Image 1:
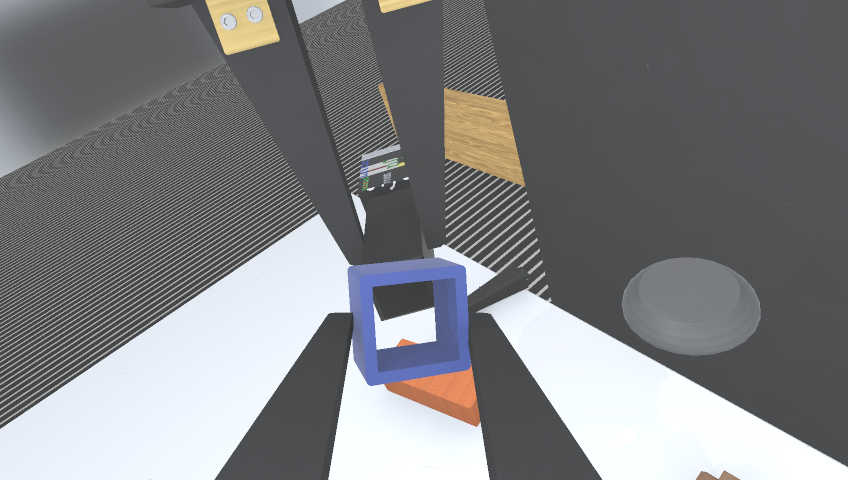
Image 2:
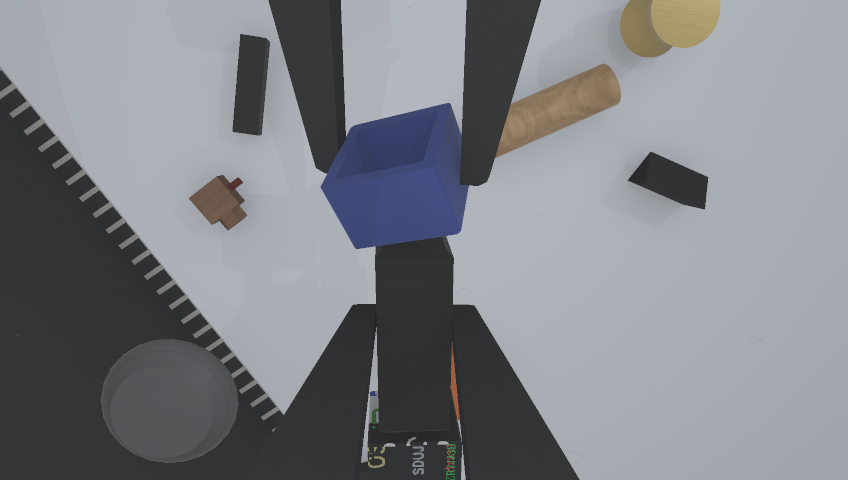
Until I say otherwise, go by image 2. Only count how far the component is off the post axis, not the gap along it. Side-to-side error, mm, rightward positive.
0.8 mm
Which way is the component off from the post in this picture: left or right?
right
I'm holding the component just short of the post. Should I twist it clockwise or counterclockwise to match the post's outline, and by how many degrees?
Counterclockwise, 18 degrees.
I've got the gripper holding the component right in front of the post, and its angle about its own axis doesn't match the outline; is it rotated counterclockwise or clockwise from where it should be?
It's rotated 18° clockwise from where it should be.
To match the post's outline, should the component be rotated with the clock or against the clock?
against
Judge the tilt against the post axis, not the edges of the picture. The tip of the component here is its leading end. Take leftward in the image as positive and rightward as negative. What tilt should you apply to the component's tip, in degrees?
20°
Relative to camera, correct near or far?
Far
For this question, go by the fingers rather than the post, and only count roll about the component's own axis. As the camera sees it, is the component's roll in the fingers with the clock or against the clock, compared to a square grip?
against the clock
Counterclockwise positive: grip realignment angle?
-4°
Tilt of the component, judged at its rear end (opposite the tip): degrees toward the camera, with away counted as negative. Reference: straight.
21°
